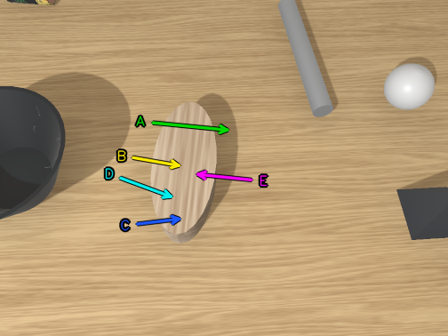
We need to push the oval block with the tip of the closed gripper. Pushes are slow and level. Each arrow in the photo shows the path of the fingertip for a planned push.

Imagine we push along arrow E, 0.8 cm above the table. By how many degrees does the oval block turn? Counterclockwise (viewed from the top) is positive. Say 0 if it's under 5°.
0
